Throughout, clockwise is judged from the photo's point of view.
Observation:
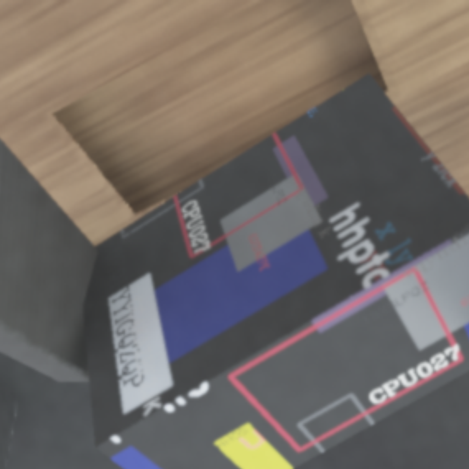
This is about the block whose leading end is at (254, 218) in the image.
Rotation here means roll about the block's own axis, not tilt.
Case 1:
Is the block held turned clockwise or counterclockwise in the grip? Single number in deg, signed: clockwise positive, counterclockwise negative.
-26
